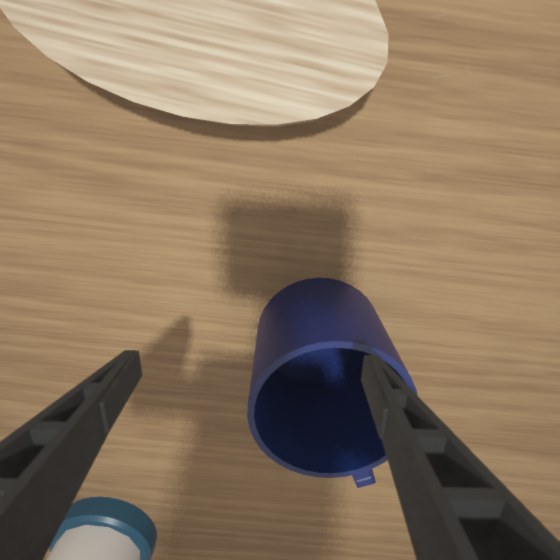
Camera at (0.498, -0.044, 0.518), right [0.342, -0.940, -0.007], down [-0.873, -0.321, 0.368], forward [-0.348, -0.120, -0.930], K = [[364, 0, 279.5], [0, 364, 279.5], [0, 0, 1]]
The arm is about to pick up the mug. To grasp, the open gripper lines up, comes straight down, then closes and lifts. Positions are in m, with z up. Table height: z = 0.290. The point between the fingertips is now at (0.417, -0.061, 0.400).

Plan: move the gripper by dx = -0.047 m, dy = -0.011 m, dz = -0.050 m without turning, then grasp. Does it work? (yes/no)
yes
